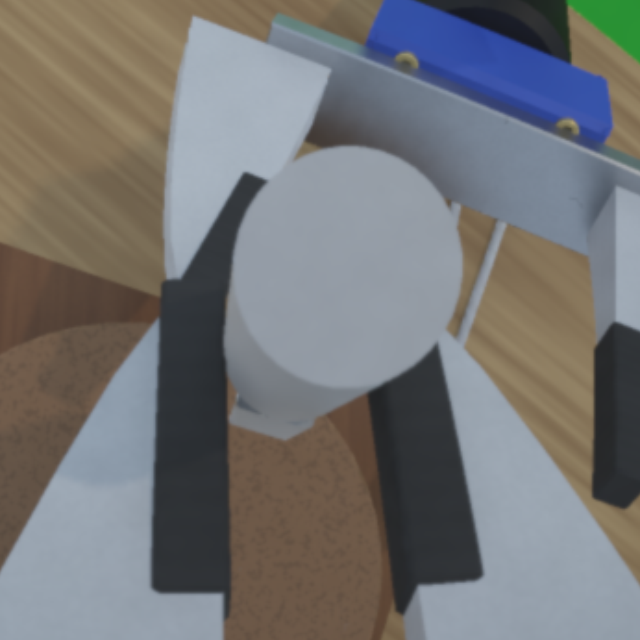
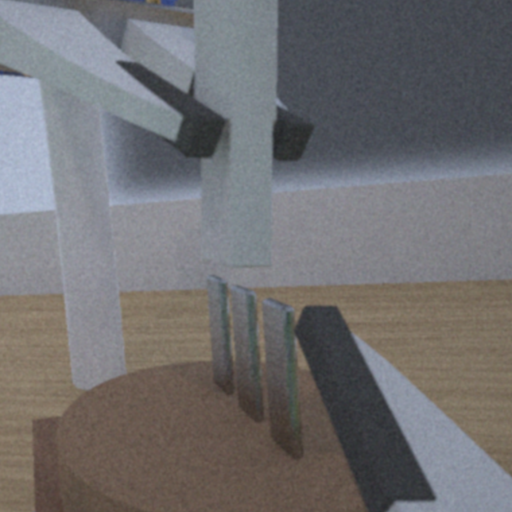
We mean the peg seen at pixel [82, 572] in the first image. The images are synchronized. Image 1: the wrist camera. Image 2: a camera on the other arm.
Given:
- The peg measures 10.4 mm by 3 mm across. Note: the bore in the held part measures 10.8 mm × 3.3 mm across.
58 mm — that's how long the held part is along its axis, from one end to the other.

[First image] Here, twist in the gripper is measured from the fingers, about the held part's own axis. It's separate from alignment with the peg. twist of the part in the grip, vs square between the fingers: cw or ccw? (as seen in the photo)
cw
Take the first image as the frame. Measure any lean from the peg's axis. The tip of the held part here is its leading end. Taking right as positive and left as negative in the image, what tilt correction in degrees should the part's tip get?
-5°
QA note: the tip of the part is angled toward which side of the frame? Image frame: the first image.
Right
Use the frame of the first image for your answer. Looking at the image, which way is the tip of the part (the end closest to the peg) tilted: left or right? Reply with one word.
right
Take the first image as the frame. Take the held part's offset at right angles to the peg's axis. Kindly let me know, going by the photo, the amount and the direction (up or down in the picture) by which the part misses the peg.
Up, 25 mm
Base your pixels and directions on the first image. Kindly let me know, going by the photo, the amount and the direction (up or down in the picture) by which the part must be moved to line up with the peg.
Down, 25 mm
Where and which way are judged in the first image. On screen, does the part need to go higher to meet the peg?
No
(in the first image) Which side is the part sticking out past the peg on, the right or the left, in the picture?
right
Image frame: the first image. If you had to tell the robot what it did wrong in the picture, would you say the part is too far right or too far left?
I'd say it's too far right.
